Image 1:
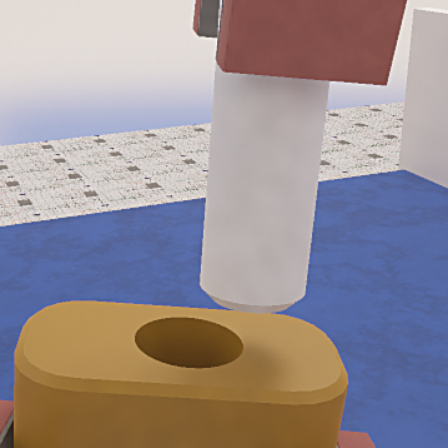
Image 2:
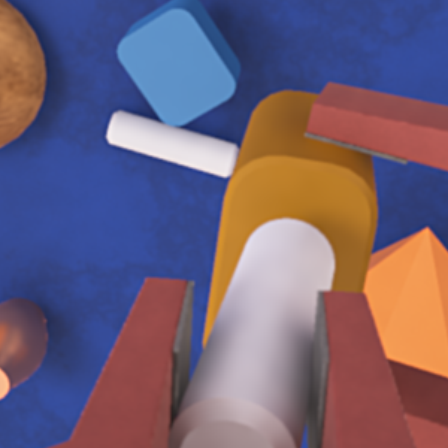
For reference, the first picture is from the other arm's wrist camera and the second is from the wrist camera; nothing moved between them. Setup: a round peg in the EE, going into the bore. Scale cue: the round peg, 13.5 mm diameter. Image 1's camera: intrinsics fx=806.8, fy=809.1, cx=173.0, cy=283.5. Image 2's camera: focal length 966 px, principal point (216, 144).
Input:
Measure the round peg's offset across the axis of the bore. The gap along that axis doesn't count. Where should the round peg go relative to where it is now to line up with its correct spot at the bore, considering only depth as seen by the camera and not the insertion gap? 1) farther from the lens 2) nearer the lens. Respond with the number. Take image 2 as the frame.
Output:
1
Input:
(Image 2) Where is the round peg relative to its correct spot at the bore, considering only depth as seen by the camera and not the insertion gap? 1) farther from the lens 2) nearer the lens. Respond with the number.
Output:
2
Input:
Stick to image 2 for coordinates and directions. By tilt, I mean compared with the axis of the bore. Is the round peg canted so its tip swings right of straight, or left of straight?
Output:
Right
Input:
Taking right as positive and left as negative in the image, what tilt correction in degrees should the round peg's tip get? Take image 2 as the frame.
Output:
-4°
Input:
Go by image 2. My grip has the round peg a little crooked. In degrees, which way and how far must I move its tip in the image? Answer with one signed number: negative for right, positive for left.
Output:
4°
